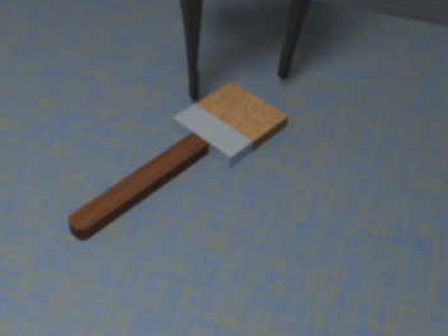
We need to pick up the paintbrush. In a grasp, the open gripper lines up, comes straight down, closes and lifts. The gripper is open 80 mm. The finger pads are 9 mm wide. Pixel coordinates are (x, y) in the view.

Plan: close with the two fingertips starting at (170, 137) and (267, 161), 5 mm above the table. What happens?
It's held firmly, and lifts cleanly.
